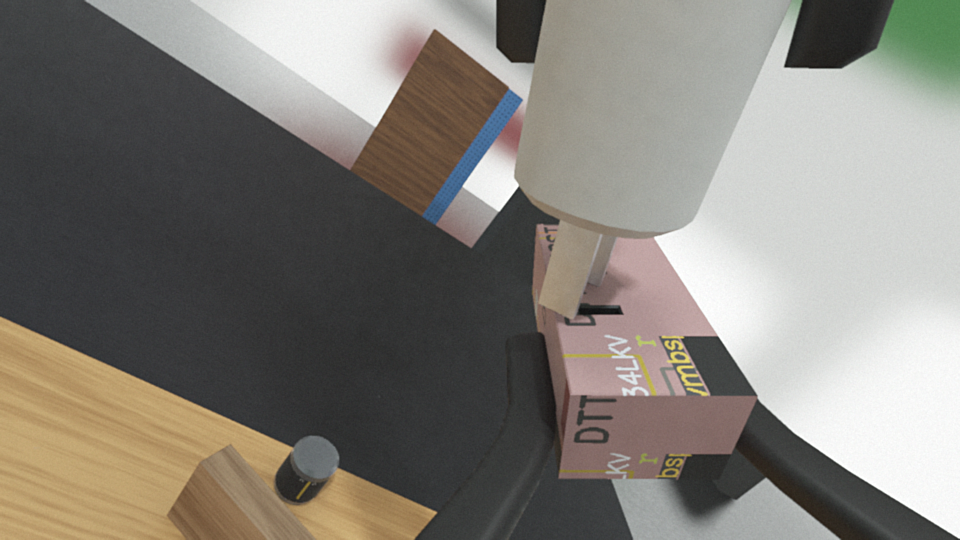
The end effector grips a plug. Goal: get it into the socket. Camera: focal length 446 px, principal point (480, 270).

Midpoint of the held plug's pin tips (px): (571, 294)
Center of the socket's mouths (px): (592, 288)
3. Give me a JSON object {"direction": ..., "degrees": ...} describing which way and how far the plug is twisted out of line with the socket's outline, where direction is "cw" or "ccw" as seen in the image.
{"direction": "cw", "degrees": 32}
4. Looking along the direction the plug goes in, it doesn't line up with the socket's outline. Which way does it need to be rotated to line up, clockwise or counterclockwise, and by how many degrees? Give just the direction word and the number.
counterclockwise 32
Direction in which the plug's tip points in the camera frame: [-0.14, 0.84, 0.53]
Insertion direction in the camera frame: [0.01, 0.84, 0.54]
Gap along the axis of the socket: 1.1 mm
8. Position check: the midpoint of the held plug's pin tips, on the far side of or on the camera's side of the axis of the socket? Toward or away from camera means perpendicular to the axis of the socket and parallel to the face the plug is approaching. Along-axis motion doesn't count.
Camera's side
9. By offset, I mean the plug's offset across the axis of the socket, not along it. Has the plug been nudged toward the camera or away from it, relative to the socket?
Toward it
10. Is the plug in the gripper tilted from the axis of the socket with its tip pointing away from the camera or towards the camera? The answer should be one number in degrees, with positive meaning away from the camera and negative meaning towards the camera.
-3
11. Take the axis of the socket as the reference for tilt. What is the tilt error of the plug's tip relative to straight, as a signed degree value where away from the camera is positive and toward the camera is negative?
-3°
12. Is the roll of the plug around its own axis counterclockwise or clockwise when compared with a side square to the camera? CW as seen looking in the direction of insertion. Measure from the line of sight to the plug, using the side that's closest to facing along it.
Clockwise
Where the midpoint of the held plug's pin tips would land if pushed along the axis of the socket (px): (570, 299)
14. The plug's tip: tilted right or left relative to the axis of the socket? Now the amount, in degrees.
9° left
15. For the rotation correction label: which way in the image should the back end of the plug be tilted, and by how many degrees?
Left, 9°
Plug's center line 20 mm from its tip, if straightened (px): (583, 188)
